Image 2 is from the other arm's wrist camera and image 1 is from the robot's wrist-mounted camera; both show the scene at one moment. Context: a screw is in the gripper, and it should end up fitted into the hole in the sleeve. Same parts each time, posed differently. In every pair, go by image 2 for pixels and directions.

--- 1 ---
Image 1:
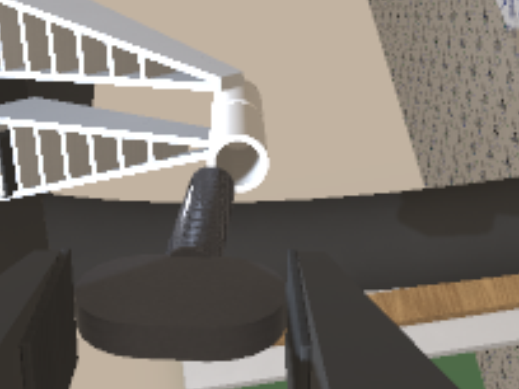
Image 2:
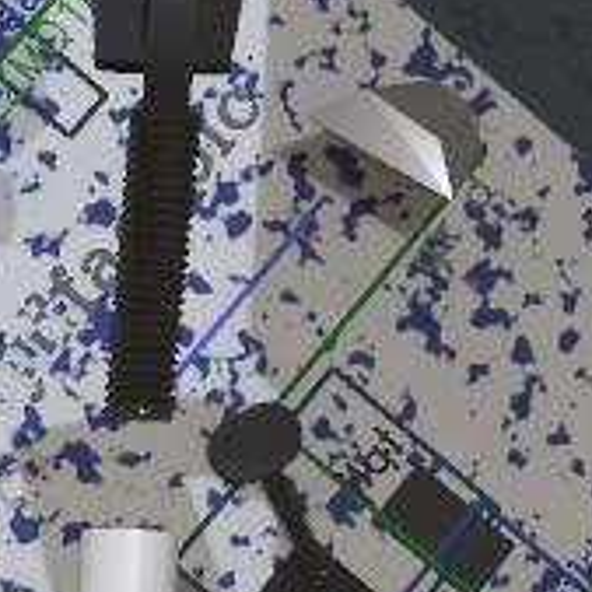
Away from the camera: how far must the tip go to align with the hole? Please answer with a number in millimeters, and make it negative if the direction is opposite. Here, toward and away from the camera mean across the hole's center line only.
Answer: 4
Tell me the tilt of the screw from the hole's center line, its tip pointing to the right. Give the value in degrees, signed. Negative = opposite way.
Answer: -2
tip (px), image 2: (137, 417)
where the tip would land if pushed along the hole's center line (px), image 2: (130, 530)

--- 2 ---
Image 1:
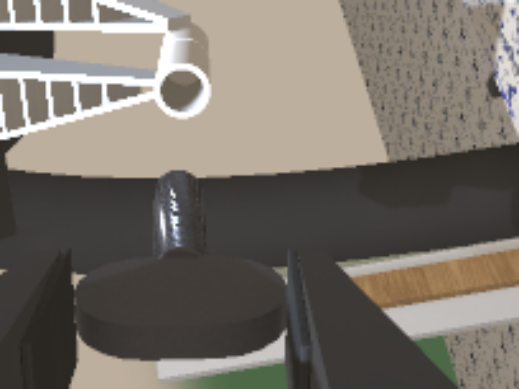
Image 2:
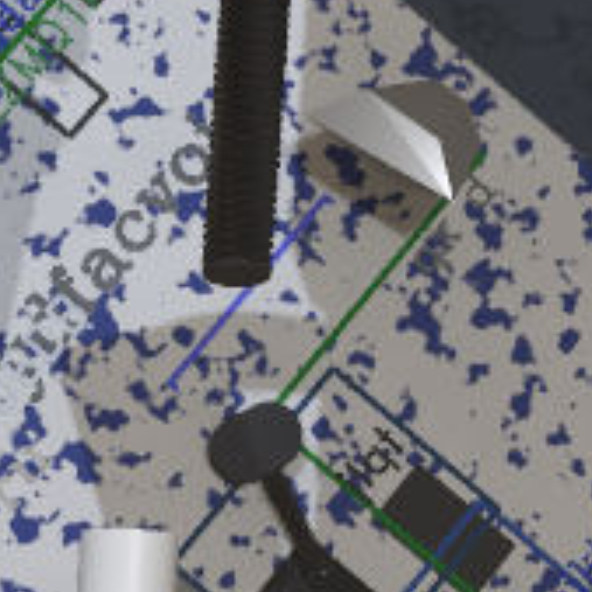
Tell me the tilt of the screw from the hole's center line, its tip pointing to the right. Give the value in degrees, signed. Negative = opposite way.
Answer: 0
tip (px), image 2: (236, 276)
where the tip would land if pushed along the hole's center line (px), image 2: (219, 539)

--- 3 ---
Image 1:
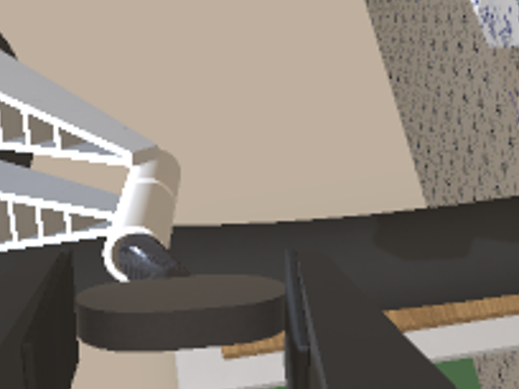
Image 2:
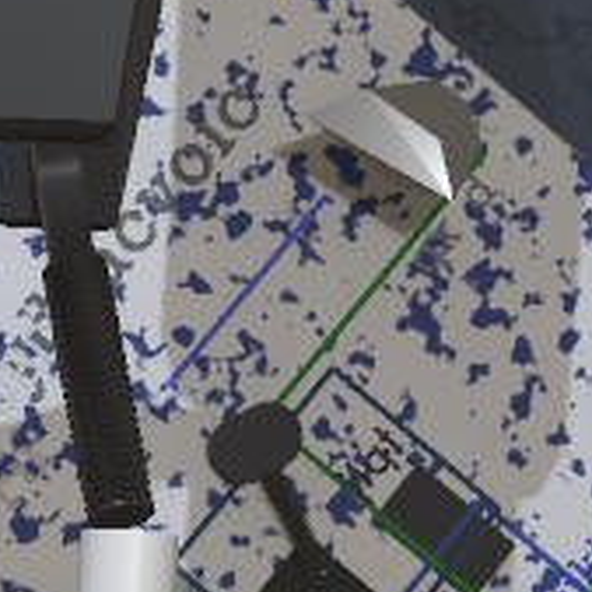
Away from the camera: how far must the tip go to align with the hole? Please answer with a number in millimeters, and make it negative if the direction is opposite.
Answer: -1
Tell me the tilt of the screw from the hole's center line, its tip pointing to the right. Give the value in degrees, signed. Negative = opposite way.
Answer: 13
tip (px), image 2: (121, 518)
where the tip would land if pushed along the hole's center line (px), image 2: (120, 536)
